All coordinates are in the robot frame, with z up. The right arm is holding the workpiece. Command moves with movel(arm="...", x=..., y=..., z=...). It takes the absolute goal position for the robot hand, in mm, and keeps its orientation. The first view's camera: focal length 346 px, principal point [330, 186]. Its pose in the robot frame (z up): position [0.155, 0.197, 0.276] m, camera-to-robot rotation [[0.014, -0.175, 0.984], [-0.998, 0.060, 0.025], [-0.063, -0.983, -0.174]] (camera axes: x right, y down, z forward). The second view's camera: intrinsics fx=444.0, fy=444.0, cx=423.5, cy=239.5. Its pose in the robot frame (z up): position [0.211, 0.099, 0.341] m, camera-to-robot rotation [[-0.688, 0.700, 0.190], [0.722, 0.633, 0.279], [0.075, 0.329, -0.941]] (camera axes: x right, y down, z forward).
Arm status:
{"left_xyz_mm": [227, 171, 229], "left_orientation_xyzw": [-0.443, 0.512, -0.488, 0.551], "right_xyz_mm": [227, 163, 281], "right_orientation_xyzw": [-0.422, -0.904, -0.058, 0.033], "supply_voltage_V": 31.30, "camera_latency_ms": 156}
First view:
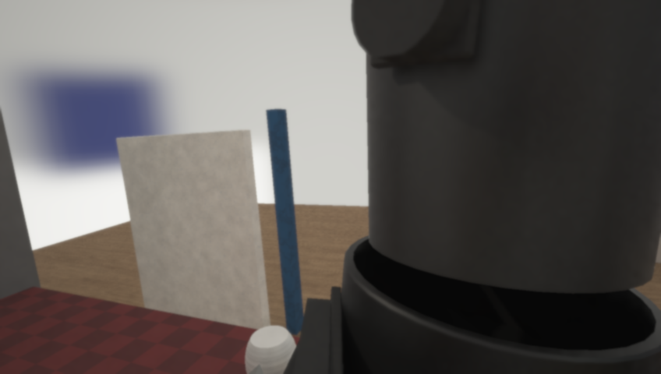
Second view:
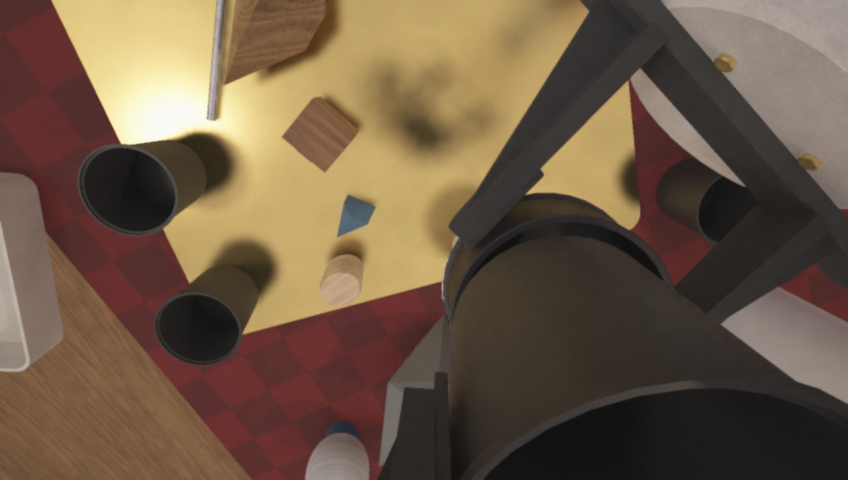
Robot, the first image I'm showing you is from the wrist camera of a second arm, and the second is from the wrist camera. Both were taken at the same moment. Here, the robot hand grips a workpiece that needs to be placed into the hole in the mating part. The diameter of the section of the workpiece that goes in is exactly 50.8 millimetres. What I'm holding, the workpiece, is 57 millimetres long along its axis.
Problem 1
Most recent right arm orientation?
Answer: [-0.422, -0.904, -0.058, 0.033]

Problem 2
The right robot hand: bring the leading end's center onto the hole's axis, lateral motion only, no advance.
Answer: movel(arm="right", x=225, y=165, z=281)
